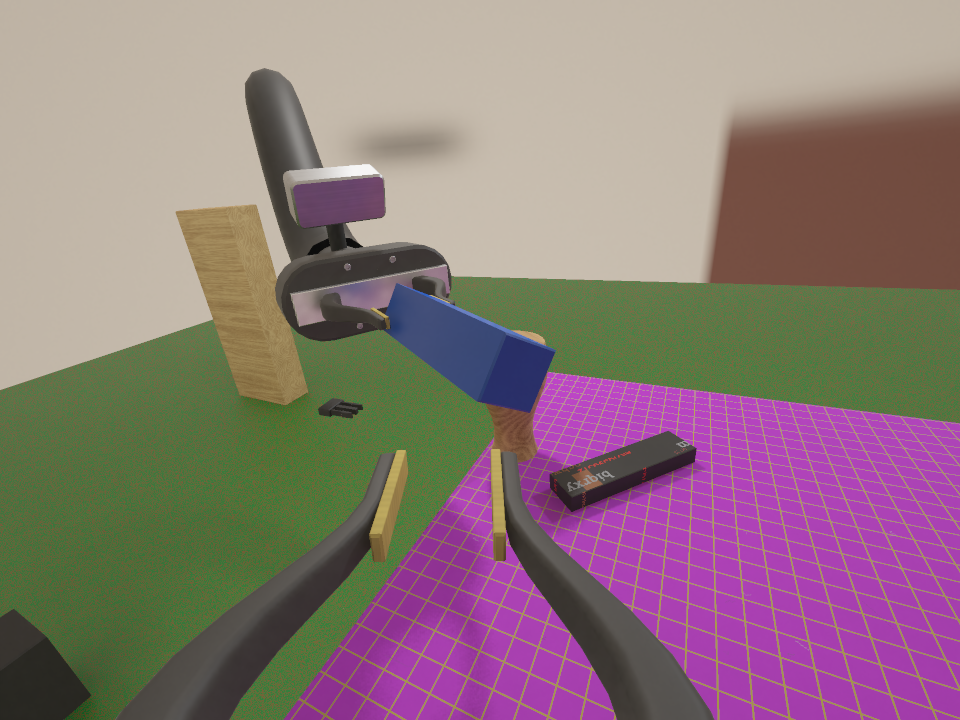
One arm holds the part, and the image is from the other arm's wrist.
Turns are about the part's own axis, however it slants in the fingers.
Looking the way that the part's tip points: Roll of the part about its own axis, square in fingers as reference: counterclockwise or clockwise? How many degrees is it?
30 degrees counterclockwise

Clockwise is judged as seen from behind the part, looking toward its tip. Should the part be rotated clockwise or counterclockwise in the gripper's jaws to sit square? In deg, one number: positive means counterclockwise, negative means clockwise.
-30

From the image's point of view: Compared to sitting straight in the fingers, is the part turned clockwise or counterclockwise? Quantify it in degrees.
30 degrees clockwise

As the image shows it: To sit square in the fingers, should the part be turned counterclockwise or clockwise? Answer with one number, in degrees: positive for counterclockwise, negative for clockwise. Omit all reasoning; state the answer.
30

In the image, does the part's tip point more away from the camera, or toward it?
Toward
